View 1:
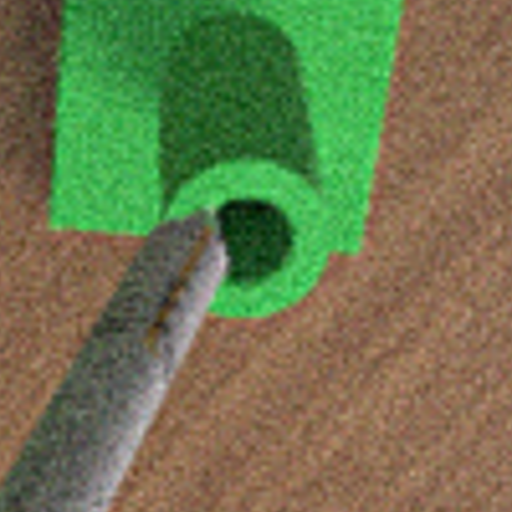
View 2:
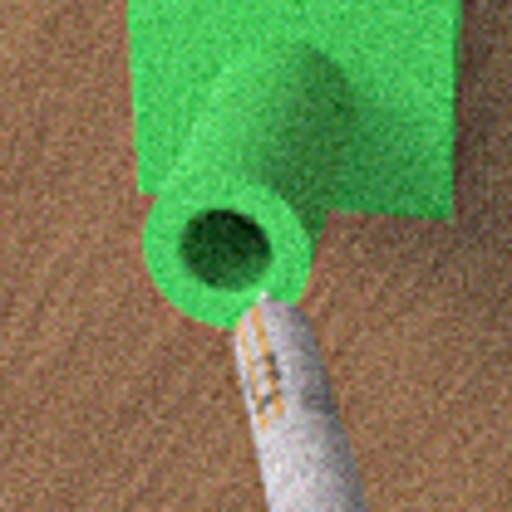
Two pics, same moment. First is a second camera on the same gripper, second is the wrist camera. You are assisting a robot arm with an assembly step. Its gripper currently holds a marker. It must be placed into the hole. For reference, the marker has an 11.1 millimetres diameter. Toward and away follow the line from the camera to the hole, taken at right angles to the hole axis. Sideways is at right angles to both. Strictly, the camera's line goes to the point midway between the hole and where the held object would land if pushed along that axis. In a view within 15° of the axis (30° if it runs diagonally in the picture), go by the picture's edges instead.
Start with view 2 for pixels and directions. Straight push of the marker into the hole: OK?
Not yet. Swing the marker's back end 13 degrees left and 7 degrees away from the camera, pivoting on its leading end. Move the marker 7 mm left and 3 mm toward the camera. Then guide it straight in.
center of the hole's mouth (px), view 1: (245, 241)
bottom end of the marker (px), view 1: (210, 208)
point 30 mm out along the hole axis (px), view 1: (254, 346)
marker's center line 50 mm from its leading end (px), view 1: (110, 394)
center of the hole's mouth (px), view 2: (227, 253)
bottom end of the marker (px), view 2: (264, 296)
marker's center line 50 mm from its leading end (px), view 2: (308, 464)
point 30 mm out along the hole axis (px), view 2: (187, 351)
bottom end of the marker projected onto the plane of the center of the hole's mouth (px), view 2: (266, 290)
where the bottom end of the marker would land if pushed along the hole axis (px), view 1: (210, 202)
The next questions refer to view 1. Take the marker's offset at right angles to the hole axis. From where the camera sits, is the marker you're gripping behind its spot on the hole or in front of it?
In front
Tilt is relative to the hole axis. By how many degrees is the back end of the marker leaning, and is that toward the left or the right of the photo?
15°, toward the left.
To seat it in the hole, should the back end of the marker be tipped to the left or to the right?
right
